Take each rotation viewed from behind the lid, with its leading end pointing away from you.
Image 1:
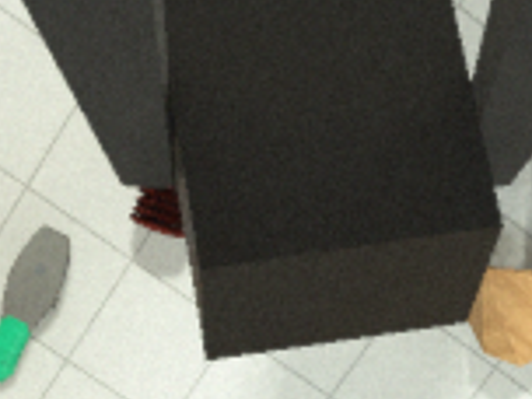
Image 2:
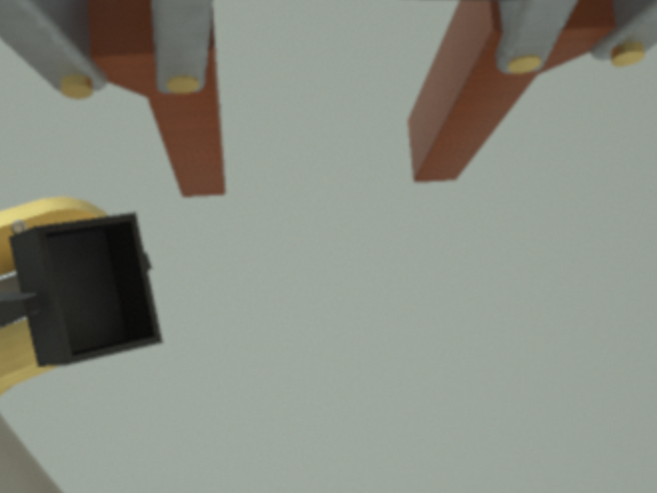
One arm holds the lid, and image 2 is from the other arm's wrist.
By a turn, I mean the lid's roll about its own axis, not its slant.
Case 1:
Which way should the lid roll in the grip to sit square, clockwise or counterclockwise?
Clockwise

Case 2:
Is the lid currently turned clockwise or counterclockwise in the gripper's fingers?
Counterclockwise
